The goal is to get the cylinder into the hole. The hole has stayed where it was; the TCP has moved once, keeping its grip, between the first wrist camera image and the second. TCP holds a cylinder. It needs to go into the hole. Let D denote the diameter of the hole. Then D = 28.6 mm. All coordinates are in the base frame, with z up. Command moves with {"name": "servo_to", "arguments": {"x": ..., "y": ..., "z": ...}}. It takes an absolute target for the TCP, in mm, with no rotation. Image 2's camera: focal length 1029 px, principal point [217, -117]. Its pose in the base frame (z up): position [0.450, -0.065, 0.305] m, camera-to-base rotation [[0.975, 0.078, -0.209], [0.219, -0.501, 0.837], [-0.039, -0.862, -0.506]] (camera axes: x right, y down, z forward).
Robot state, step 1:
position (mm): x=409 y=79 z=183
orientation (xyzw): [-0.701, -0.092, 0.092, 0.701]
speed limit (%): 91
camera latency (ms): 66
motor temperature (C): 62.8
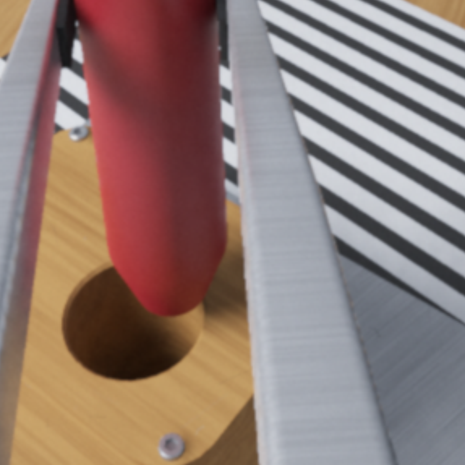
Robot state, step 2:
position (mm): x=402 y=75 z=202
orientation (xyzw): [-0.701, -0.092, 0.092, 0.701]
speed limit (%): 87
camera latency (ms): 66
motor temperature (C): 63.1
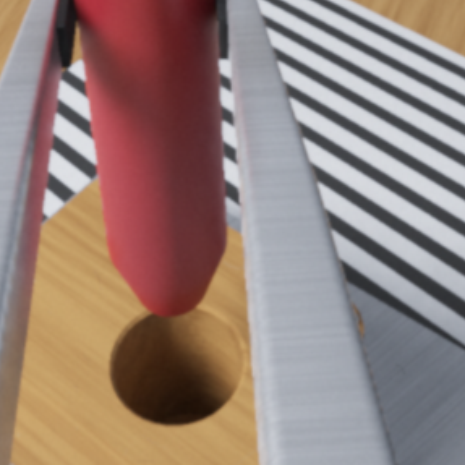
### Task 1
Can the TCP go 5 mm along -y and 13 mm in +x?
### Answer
{"name": "servo_to", "arguments": {"x": 415, "y": 70, "z": 202}}
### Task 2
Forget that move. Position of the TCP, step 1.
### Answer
x=409 y=79 z=183
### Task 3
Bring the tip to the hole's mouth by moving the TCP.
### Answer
{"name": "servo_to", "arguments": {"x": 402, "y": 76, "z": 176}}
